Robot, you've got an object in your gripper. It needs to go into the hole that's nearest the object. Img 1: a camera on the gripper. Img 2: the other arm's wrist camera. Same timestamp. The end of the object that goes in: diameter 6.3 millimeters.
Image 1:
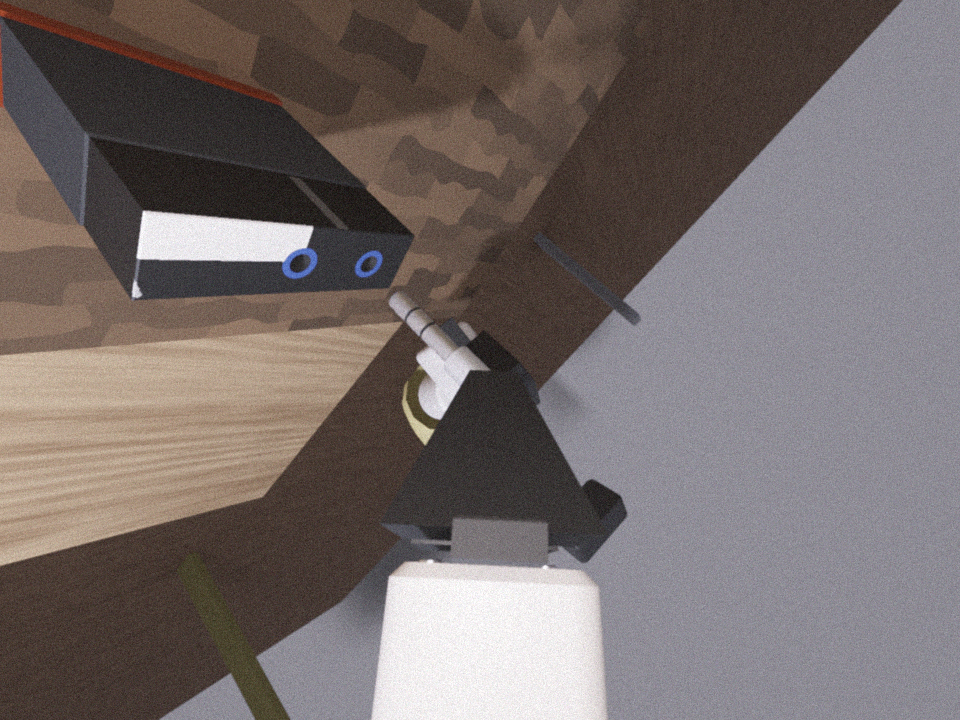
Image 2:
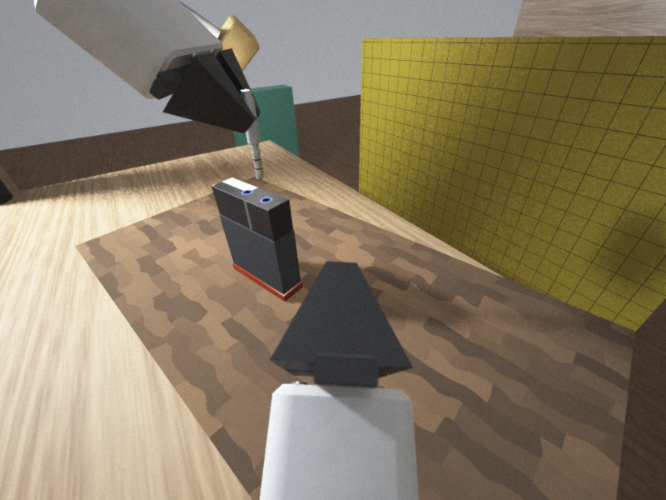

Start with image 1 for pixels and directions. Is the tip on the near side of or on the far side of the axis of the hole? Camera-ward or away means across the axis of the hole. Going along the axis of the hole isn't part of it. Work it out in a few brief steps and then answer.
Image 1: tip at [395, 297], hole at [369, 264]
Image 2: tip at [260, 178], hole at [266, 200]
Let g be the gap along the axis, d the offset away from image 1's camera, and s the offset to the right in image 1
s ≈ -1.3 mm
In image 1 it looks 13.1 mm out along the axis: 0.8 g + 0.61 d = 13.1
In image 2 it looks 18.0 mm out along the axis: 0.9 g - 0.43 d + 0.02 s = 18.0
Solving: g = 18.6 mm, d = -2.9 mm
Answer: Near side

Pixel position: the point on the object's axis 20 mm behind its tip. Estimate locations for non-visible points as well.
[434, 337]

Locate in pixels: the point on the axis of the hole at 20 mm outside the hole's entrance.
[403, 300]

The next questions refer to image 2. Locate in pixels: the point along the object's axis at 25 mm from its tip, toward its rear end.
[255, 148]

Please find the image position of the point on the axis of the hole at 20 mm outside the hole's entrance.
[262, 178]

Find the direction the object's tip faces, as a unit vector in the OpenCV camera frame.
[0.02, 0.80, 0.59]

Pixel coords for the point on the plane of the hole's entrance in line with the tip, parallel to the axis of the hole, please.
[264, 198]

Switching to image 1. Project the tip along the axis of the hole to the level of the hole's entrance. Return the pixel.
[362, 262]
